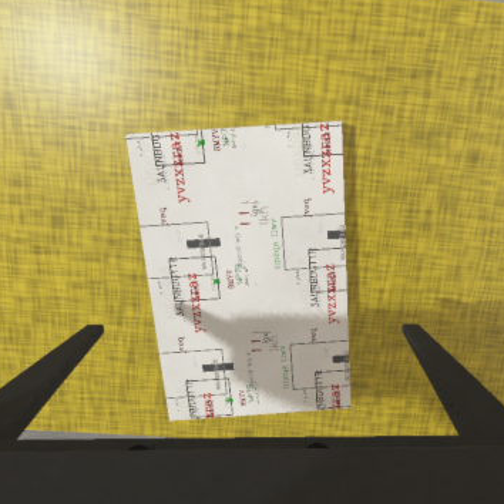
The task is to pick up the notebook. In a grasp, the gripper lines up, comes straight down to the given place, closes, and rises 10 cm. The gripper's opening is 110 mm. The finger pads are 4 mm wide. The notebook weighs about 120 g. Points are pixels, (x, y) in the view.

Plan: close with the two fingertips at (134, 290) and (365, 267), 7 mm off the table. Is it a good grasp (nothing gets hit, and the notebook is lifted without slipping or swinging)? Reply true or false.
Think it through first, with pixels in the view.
Way in: clear.
The fingers overlap it by 5 mm from their tips.
Width at the pads: 90 mm
Once gripped, the pads press on it head-on.
Weight: about 120 g
Center of mass: (249, 278), 1 mm horizontally from the middle of where it's gripped
The pads can hold that.
Answer: true
